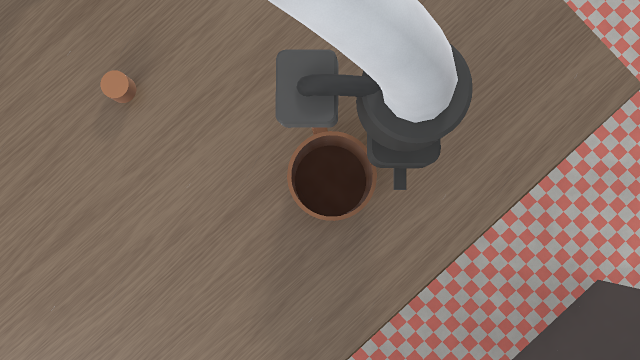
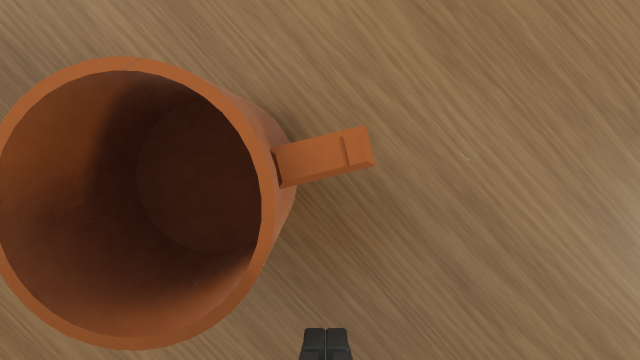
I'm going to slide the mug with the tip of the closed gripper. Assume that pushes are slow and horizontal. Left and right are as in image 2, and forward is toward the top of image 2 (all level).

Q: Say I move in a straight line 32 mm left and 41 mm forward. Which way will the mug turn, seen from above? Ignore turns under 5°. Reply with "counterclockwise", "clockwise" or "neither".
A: neither

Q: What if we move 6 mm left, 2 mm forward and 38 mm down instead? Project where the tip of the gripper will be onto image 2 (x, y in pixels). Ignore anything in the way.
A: (310, 312)

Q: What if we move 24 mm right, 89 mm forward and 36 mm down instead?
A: (388, 92)
